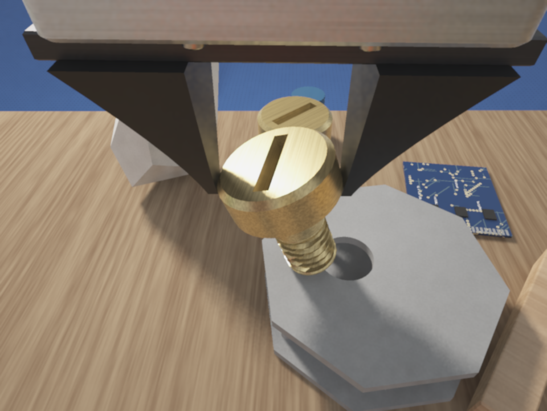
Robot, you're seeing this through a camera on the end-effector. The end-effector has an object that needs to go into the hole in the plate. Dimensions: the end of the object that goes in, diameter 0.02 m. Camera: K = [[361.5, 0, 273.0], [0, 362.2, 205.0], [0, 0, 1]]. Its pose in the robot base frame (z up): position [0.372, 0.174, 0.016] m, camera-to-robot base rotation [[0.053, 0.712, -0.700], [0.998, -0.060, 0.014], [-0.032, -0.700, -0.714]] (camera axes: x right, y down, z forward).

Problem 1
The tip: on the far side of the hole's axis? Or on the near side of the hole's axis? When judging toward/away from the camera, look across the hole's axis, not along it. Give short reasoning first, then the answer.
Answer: Tip at [312, 255], hole at [346, 257]
Gap along the axis ≈ 2.8 mm
Pushed straight in, it lands at [311, 259]
Its miss has a component of 7.1 px to the near side
Scale that way ≈ 2.05 px/mm
Offset = 7.1 / 2.05 = 3.5 mm
So: Near side
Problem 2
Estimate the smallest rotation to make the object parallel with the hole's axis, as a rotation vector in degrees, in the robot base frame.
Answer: [-17, 3, 0]
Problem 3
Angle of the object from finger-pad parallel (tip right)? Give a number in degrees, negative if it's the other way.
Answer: 19
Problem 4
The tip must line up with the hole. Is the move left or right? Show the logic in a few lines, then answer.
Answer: Tip at [312, 255], hole at [346, 257]
Gap along the axis ≈ 2.8 mm
Pushed straight in, it lands at [311, 259]
Its miss has a component of 34.4 px left
Scale that way ≈ 2.57 px/mm
Offset = 34.4 / 2.57 = 13.4 mm
So: Right
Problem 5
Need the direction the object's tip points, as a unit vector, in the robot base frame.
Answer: [0.04, 0.29, -0.96]
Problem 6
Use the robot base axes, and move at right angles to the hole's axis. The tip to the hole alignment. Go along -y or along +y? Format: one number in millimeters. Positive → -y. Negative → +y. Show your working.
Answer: Move right ≈ 13.4 mm, along [0.26, 0.97, 0.00]
Move to the far side ≈ 3.5 mm, along [-0.97, 0.26, 0.00]
y: 13.4 × 0.97 + 3.5 × 0.26 = 13.9 mm
So: -13.9
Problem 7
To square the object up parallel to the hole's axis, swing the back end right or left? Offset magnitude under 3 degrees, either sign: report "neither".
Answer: Right
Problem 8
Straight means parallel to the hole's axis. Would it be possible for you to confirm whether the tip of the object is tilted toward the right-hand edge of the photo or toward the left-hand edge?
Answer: It is tilted toward the right-hand edge.
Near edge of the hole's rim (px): [344, 280]
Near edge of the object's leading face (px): [308, 274]
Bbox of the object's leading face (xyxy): [289, 236, 335, 274]
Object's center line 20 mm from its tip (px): [297, 221]
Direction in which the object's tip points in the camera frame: [0.32, 0.68, 0.66]
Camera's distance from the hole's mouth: 14.7 cm
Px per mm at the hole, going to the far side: 2.0
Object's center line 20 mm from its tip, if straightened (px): [314, 220]
